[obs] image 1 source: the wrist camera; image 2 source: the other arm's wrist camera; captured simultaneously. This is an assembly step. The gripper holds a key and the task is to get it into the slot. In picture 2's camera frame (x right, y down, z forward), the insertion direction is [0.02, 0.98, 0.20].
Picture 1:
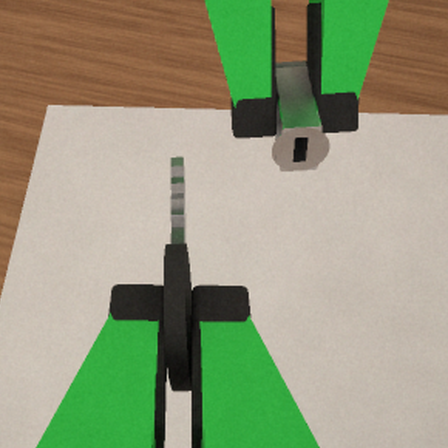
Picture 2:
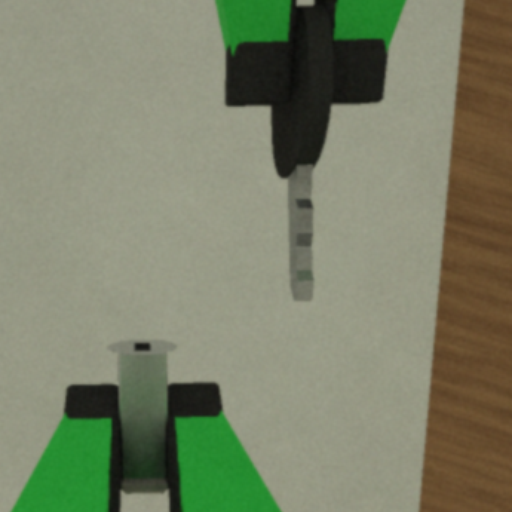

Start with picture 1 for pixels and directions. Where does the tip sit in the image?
(177, 159)

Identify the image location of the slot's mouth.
(300, 149)

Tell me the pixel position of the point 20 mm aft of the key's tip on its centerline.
(178, 245)

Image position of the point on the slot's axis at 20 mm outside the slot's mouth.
(312, 214)

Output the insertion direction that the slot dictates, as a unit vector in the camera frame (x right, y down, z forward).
[0.02, -0.74, 0.67]

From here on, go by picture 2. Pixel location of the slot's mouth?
(142, 346)

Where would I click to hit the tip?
(303, 300)

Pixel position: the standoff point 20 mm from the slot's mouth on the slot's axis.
(140, 235)

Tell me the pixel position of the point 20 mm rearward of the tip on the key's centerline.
(300, 182)

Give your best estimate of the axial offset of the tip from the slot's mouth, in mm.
9.1

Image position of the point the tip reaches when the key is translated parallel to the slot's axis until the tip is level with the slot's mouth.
(301, 353)

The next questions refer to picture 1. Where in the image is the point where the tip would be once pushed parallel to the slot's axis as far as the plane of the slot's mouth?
(177, 132)

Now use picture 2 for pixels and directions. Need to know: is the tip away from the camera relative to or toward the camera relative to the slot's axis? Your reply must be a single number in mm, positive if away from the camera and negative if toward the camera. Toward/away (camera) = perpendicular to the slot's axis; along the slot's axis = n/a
-3.7

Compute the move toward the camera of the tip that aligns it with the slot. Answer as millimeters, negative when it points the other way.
-3.7

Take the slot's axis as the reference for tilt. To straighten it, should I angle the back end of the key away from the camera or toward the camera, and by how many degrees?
Toward the camera, 14 degrees

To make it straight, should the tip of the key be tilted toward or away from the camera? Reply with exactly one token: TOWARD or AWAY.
AWAY

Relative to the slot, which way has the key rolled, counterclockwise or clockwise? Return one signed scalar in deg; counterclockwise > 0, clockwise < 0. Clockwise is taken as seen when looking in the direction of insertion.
0

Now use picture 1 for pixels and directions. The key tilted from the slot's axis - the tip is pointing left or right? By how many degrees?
1° right

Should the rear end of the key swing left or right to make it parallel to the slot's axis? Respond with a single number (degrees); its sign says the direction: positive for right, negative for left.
+1
